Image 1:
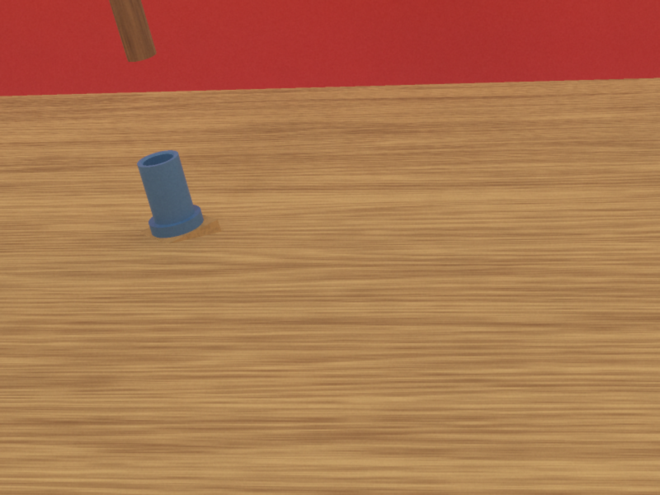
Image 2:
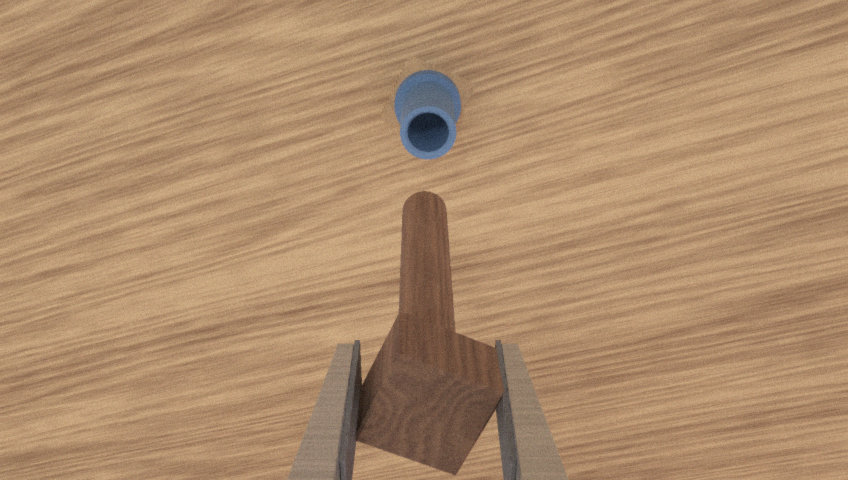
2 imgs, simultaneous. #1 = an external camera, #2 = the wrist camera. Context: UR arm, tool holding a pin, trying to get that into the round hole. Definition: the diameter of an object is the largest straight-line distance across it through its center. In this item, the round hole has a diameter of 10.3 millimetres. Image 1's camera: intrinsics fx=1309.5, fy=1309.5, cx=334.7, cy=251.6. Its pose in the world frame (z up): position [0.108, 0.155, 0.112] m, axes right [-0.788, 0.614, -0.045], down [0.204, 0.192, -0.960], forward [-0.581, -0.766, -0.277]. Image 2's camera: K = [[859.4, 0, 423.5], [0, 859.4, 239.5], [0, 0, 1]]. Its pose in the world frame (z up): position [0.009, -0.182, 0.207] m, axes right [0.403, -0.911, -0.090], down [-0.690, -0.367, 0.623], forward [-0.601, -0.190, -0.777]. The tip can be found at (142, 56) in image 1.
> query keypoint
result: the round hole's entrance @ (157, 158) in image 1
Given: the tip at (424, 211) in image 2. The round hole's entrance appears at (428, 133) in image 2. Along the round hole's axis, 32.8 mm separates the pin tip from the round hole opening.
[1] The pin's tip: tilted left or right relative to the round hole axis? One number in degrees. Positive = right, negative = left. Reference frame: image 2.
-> 0

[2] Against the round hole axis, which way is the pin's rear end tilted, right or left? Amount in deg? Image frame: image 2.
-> 0°

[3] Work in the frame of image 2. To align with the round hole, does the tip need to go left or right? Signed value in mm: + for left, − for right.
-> -1.0

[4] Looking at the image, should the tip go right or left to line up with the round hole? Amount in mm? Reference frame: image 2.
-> Right, 1.0 mm

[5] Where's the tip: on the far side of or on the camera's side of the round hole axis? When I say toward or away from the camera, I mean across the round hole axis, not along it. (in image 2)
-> Far side

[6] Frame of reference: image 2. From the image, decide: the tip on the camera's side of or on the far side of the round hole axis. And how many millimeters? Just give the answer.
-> Far side, 5.8 mm

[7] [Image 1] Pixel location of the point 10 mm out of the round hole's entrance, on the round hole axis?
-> (149, 130)

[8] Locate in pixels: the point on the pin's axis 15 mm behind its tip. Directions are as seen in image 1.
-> (128, 11)

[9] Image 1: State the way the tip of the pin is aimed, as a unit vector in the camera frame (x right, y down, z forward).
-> [0.23, 0.89, 0.40]

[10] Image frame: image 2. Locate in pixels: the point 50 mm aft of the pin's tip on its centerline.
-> (426, 339)

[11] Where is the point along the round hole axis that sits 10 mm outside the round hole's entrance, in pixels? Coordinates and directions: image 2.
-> (428, 147)

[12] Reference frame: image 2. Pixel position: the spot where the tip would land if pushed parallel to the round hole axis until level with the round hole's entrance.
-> (424, 155)

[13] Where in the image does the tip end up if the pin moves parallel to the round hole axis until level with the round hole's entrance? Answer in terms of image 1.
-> (169, 151)
